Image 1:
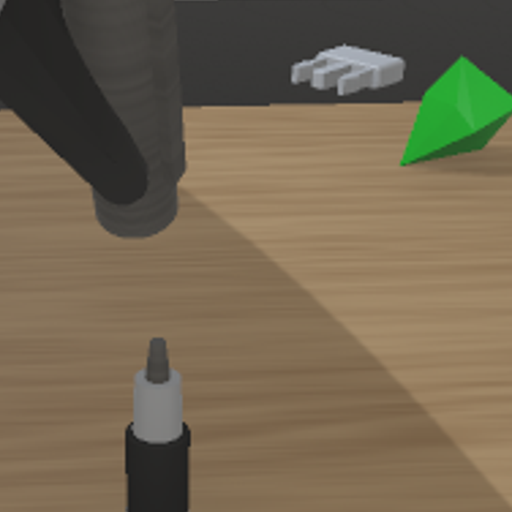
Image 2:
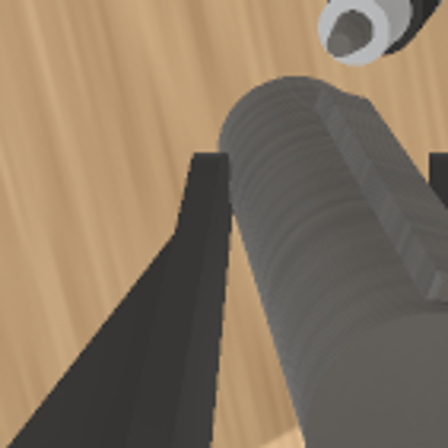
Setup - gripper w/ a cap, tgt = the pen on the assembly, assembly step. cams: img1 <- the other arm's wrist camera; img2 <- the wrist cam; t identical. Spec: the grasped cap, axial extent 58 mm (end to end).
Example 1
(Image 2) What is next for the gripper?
Tilt the cap's rear end 24.7 deg left, pivoting on its leading end. Move the cap 1.9 mm left and 4.2 mm up in the image. Then guide it straight on.

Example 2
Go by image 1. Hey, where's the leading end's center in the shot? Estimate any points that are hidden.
(136, 208)

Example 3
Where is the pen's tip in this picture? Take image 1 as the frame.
(157, 341)

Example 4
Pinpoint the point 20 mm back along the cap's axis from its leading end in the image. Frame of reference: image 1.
(127, 131)

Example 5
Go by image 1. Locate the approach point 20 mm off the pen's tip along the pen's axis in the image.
(158, 254)

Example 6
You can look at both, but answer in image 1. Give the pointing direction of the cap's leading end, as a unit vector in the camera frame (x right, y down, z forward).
[0.08, 0.48, 0.87]

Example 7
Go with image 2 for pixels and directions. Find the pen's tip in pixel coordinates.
(338, 45)

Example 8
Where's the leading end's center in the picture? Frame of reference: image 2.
(292, 146)

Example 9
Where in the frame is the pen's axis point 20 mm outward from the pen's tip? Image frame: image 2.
(299, 85)

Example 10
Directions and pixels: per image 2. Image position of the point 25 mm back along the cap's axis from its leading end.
(334, 235)

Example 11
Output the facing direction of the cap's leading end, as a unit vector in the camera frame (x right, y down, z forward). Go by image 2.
[-0.27, -0.31, 0.91]

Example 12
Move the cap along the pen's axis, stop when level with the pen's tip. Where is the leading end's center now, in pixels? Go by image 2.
(353, 75)

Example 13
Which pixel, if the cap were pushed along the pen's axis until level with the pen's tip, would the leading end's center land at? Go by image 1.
(138, 344)

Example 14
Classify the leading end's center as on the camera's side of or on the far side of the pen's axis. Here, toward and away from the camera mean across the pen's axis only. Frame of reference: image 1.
camera's side
